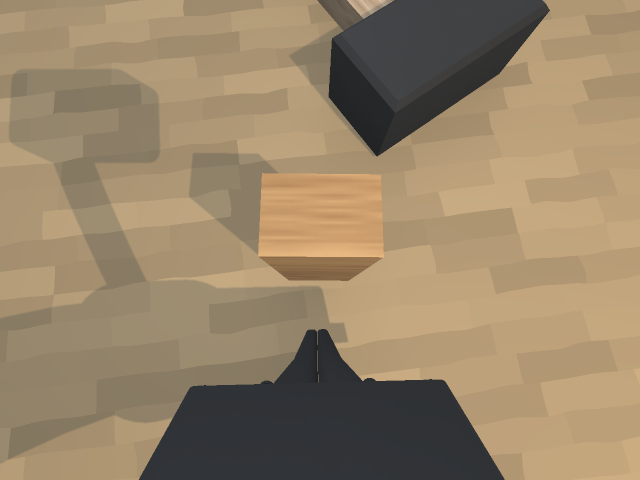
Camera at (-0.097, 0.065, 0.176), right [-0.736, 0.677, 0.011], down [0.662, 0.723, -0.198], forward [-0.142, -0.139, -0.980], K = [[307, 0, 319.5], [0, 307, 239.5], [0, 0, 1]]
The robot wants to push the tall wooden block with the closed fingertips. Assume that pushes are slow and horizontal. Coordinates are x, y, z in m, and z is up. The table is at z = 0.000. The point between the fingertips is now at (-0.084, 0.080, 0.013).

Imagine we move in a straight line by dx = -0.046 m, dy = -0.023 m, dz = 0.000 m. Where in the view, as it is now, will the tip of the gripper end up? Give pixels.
(350, 247)

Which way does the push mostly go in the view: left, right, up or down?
up

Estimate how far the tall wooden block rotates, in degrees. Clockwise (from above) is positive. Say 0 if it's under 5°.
-33
